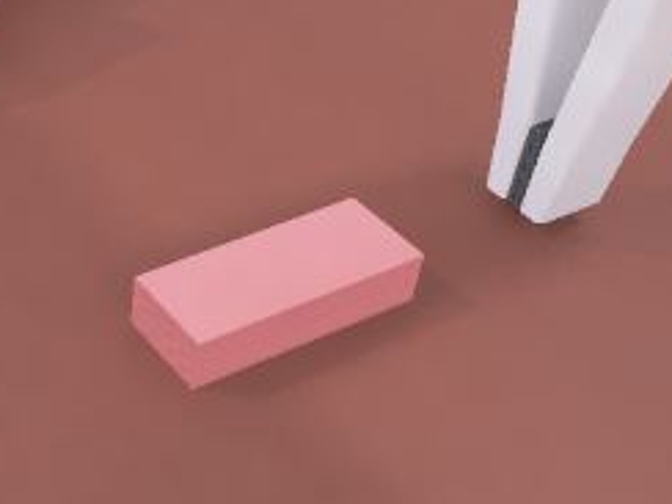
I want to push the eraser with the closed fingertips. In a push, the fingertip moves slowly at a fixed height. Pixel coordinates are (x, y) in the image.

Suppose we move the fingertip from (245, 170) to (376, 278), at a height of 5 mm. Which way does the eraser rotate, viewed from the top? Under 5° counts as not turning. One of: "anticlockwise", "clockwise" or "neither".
clockwise
